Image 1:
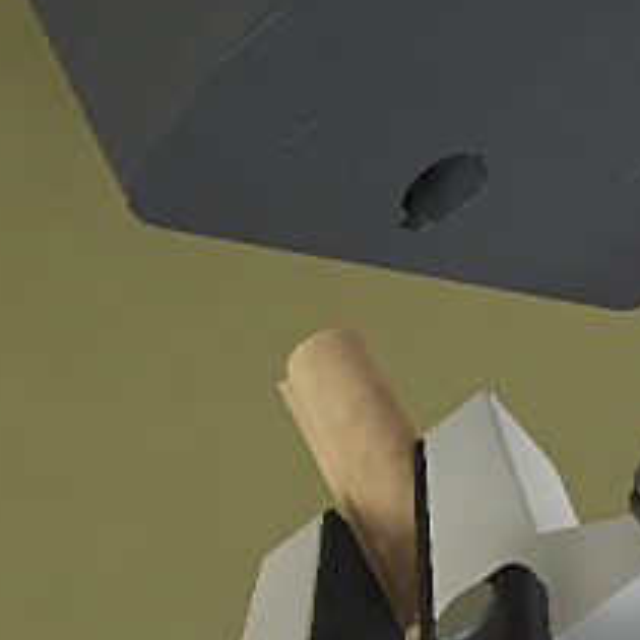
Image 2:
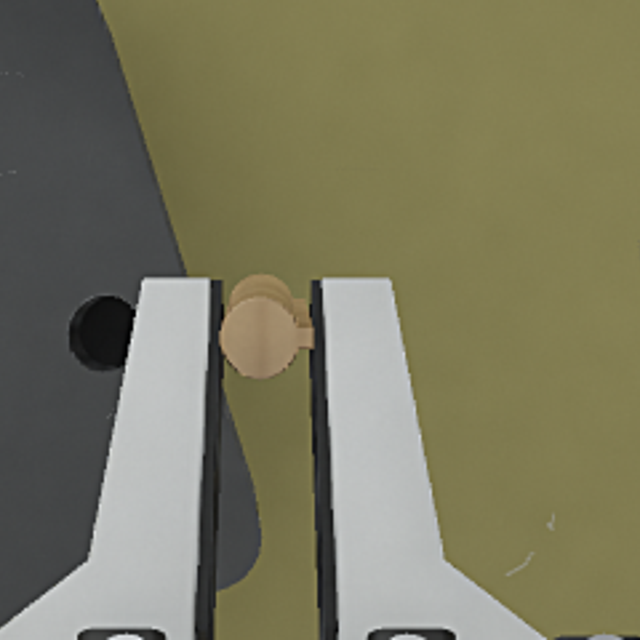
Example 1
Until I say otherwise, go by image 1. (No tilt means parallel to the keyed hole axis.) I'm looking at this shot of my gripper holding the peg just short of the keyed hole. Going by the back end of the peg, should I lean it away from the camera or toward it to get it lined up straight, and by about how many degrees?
Away from the camera, 6°

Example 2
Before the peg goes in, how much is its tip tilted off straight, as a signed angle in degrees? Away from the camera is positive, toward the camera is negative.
+6°

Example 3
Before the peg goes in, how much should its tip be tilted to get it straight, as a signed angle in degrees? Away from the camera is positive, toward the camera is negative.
-6°

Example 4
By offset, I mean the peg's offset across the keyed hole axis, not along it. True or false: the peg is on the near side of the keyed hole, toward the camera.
False

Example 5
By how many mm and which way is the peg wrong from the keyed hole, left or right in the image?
17.8 mm left

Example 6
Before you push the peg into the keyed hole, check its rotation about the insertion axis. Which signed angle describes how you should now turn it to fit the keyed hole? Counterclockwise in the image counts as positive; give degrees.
+18°

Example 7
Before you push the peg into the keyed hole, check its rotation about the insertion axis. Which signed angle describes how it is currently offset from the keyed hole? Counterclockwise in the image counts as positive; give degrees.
-18°

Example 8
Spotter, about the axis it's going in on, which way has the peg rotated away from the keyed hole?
Clockwise
